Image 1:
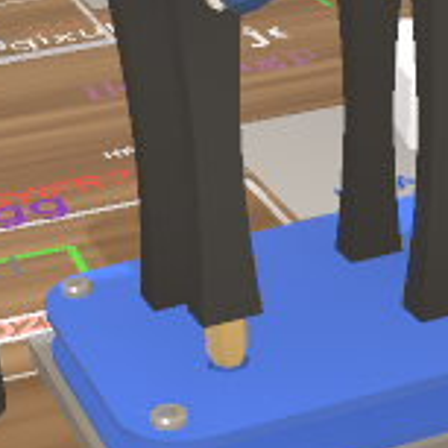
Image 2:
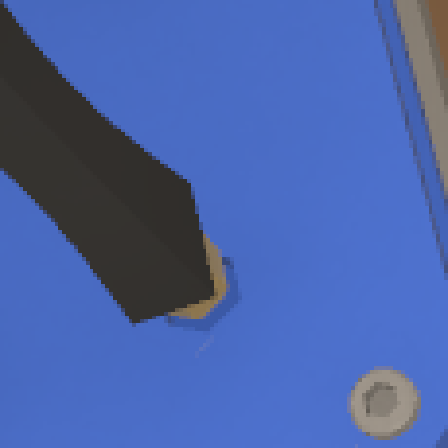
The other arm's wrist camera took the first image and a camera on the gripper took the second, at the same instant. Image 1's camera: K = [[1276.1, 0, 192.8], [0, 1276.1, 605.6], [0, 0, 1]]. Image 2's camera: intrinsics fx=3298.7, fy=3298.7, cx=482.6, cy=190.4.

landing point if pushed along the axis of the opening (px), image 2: (199, 291)
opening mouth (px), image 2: (199, 291)
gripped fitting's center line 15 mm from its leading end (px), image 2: (112, 203)
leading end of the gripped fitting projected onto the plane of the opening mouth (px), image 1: (228, 362)
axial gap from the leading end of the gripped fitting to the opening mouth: 0 mm
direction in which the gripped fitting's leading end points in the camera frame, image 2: [0.25, 0.36, 0.90]
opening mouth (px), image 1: (228, 362)
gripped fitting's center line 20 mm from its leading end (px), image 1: (216, 204)
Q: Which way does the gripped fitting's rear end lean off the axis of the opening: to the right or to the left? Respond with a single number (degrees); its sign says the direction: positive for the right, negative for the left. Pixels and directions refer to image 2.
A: 0
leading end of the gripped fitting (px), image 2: (198, 290)
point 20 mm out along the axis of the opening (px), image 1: (217, 205)
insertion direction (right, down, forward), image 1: [0.08, 0.77, 0.63]
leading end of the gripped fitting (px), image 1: (228, 361)
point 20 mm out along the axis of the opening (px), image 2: (82, 172)
